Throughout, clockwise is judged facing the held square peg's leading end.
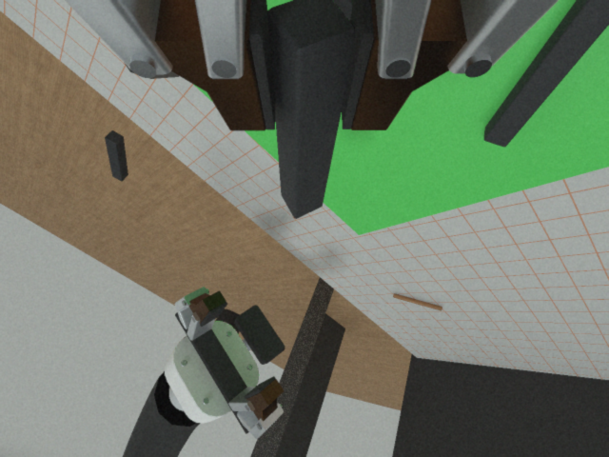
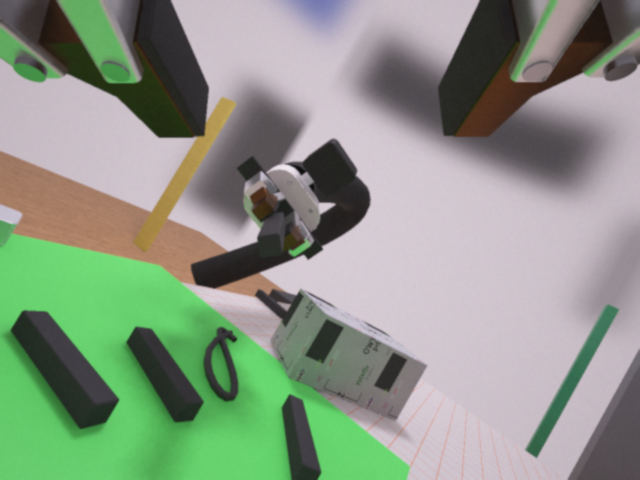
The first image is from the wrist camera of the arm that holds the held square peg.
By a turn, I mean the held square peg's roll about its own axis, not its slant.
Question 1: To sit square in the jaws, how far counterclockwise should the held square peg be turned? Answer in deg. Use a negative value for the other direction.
28
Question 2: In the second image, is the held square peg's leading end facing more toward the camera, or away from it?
toward
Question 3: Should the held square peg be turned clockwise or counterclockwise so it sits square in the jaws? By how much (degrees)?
counterclockwise, 28°
